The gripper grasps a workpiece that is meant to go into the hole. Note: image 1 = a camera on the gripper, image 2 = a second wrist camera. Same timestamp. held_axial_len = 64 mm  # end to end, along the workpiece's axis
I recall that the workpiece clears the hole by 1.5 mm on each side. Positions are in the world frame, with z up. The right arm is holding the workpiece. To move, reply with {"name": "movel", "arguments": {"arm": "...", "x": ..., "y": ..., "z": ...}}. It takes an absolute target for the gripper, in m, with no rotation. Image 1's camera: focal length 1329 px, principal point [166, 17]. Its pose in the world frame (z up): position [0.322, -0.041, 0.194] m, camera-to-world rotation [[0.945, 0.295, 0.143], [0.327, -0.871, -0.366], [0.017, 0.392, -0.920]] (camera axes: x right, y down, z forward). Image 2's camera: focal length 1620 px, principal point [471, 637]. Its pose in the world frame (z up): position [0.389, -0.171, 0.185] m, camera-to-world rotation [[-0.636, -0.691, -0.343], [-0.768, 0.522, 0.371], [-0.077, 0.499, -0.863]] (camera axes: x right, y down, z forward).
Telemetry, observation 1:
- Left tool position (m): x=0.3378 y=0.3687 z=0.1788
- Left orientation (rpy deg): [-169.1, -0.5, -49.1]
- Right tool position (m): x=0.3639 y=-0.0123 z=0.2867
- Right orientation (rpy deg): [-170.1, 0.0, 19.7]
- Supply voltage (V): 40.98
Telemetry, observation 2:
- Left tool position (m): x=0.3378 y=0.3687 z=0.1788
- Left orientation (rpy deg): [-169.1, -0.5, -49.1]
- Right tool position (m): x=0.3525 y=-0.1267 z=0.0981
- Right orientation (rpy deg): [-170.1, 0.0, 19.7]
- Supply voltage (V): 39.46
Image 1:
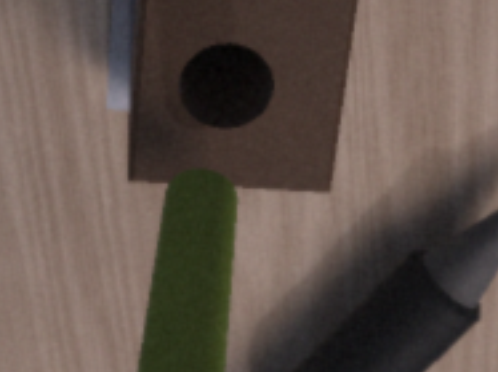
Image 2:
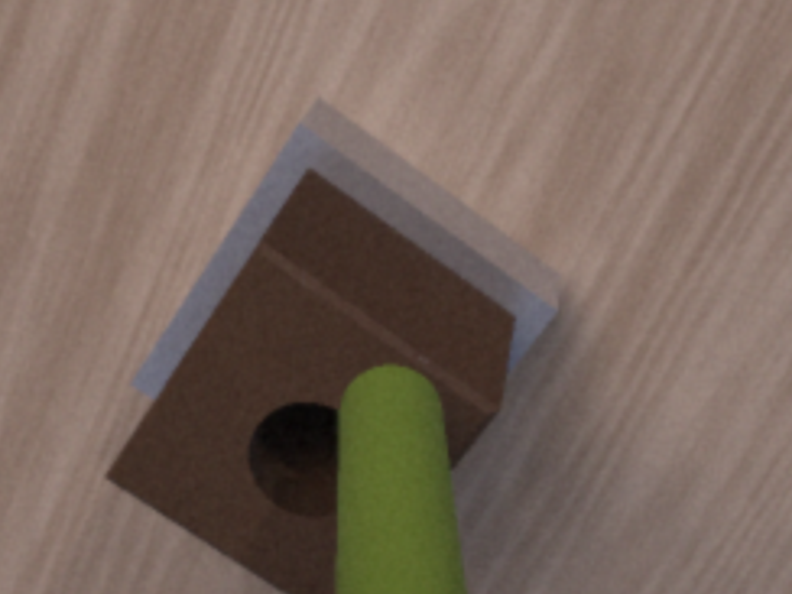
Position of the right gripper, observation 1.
x=0.3639 y=-0.0123 z=0.2867
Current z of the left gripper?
0.1788 m
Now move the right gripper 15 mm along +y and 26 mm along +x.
{"name": "movel", "arguments": {"arm": "right", "x": 0.3785, "y": -0.1117, "z": 0.0981}}
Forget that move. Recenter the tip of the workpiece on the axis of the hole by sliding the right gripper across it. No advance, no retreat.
{"name": "movel", "arguments": {"arm": "right", "x": 0.3518, "y": -0.1144, "z": 0.0981}}
